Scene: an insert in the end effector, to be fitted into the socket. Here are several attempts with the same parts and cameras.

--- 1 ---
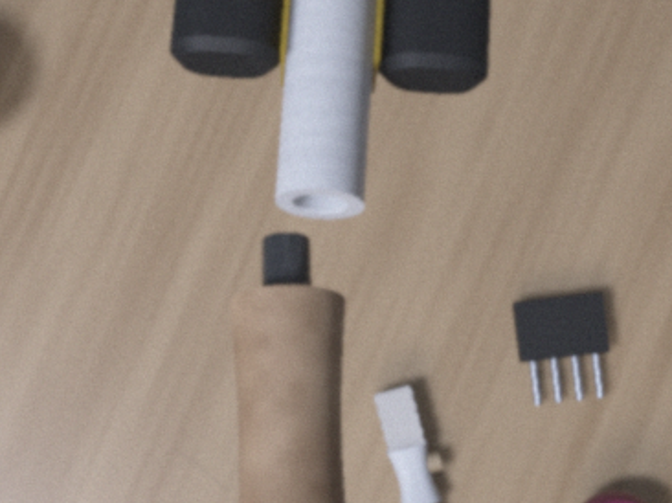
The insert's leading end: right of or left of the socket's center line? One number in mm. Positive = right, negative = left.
-3
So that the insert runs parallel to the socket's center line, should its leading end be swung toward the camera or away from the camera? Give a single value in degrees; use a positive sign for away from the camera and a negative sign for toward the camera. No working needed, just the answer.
0
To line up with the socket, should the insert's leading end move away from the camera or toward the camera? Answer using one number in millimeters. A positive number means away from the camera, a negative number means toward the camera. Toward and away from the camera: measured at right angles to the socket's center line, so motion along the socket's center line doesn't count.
-7
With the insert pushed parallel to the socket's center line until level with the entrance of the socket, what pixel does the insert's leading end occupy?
(287, 221)
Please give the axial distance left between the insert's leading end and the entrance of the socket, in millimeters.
2 mm

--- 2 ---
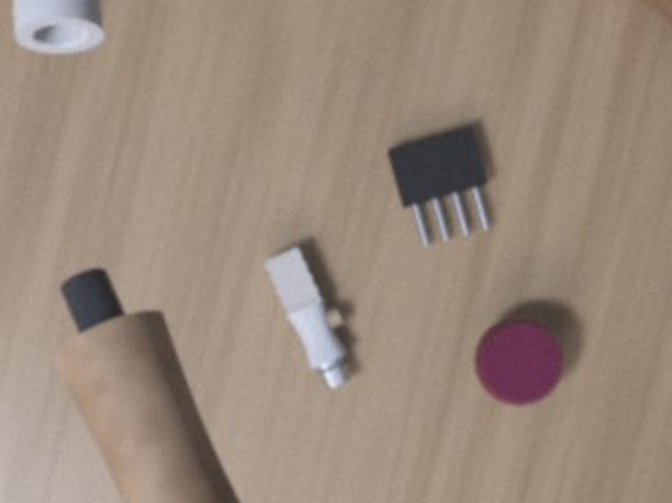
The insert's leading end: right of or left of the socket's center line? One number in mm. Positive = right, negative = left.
1
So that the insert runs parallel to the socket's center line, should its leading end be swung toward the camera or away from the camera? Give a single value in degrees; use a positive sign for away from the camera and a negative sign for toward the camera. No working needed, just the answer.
-5
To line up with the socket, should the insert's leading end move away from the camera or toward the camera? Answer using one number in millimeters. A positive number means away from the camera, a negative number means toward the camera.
-4
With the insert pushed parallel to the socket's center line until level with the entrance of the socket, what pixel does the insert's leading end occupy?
(68, 49)
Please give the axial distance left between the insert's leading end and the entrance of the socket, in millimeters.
27 mm

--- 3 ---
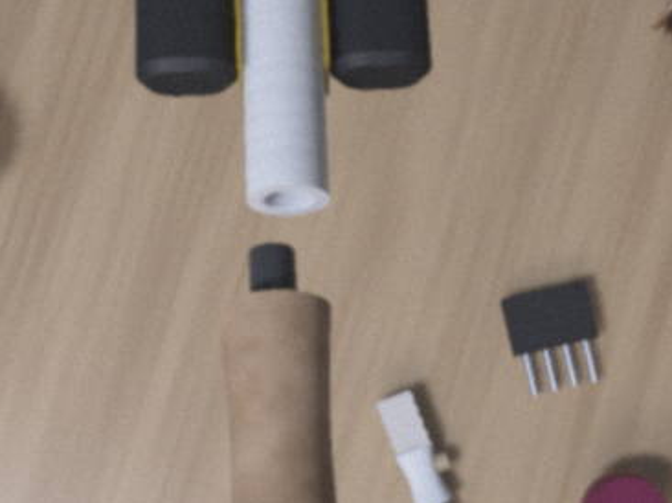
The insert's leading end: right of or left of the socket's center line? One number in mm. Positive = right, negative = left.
-2
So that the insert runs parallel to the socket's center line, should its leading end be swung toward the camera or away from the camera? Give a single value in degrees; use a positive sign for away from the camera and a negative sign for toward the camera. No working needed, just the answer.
-3
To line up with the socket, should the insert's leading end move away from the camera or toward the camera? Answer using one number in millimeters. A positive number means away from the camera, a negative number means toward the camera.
0
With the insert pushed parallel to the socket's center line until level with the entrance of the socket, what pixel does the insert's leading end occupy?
(270, 200)
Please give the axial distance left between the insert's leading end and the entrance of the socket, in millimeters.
6 mm

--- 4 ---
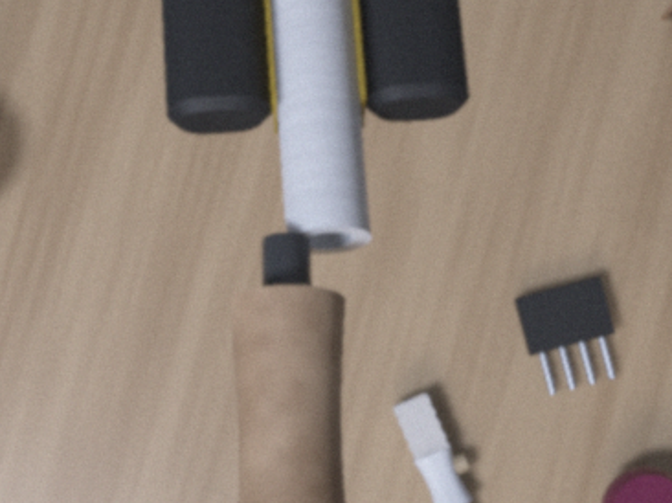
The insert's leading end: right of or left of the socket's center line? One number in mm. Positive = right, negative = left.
-5
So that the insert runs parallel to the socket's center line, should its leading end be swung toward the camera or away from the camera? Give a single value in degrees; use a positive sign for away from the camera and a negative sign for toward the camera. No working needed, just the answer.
0
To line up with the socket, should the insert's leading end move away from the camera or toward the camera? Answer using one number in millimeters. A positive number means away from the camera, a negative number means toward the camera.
2
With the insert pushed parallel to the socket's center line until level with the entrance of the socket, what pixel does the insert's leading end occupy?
(285, 237)
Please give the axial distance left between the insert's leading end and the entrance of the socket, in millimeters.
0 mm

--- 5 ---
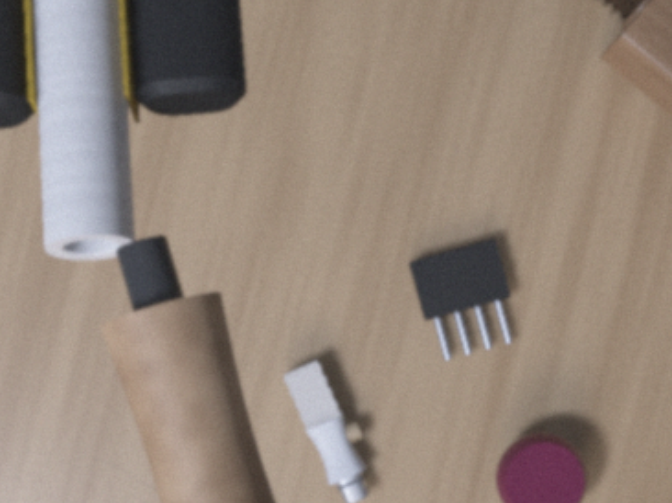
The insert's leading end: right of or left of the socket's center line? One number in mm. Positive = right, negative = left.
5
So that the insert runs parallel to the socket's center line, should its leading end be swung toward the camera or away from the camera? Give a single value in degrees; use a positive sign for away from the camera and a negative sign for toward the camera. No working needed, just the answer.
8
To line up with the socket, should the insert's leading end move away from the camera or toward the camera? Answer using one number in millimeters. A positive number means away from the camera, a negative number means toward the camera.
6
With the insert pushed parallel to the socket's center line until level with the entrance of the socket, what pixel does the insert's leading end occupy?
(139, 229)
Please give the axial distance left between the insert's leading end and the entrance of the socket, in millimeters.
1 mm
